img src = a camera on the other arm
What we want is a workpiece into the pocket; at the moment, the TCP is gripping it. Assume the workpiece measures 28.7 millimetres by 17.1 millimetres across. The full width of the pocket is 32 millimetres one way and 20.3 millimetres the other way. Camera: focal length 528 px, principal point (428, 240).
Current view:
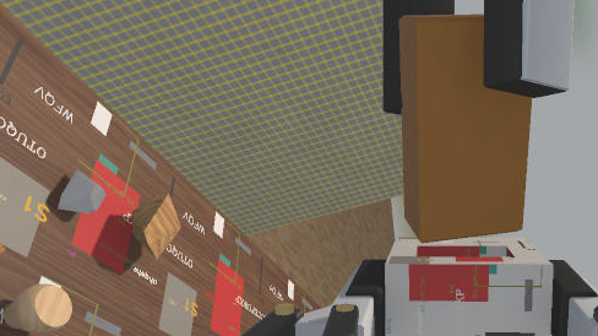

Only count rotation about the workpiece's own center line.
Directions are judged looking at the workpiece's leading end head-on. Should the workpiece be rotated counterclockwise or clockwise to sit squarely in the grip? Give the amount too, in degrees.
26 degrees clockwise

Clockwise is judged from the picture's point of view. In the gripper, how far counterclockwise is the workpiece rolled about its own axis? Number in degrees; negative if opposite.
-26

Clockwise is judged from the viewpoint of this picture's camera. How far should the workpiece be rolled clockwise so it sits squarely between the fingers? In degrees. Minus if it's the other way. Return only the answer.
-26

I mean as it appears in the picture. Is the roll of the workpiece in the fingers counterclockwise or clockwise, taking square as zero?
Clockwise
